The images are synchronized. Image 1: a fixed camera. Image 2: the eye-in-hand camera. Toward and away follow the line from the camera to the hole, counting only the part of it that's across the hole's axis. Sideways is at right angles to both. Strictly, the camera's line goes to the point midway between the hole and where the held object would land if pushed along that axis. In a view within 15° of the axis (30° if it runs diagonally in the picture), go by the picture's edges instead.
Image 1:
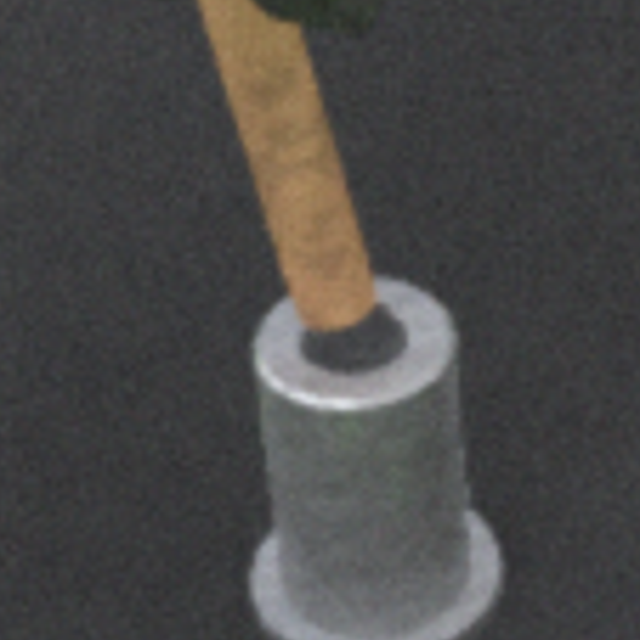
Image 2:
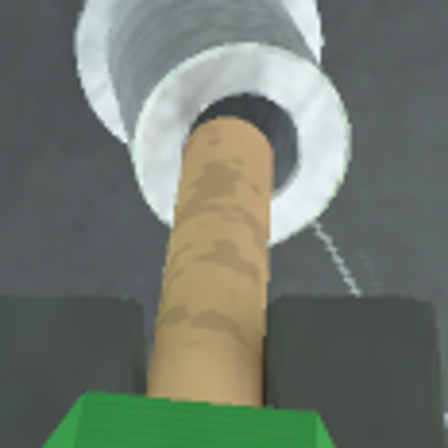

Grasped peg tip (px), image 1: (336, 304)
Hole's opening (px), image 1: (353, 337)
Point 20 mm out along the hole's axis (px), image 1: (330, 93)
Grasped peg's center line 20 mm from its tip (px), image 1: (261, 52)
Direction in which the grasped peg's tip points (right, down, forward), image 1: [0.18, 0.81, 0.56]
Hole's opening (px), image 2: (243, 150)
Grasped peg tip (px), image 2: (227, 160)
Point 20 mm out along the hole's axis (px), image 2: (297, 278)
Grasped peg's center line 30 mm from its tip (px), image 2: (203, 401)
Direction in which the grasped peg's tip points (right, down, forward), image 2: [0.05, -0.29, 0.95]
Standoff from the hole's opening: 2.2 mm
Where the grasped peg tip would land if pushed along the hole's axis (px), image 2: (222, 147)
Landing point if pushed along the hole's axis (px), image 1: (339, 329)
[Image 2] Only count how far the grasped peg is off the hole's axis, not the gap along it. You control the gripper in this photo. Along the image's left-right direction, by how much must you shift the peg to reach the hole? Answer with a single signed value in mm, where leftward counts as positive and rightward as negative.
-1.1 mm
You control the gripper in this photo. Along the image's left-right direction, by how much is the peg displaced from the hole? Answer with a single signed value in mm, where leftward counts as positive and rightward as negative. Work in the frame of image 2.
+1.1 mm
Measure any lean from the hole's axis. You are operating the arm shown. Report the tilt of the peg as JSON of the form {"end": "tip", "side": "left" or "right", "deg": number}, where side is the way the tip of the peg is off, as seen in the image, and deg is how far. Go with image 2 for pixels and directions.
{"end": "tip", "side": "right", "deg": 10}
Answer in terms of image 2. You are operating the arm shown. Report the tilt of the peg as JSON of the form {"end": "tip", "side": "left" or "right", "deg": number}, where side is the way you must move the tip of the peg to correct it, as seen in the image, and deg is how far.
{"end": "tip", "side": "left", "deg": 10}
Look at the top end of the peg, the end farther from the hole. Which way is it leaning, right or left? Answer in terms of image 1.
Left
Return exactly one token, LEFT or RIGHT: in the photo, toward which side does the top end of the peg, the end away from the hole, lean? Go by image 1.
LEFT
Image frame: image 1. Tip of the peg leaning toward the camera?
Yes
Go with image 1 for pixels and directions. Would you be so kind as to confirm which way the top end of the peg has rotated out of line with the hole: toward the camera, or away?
Away
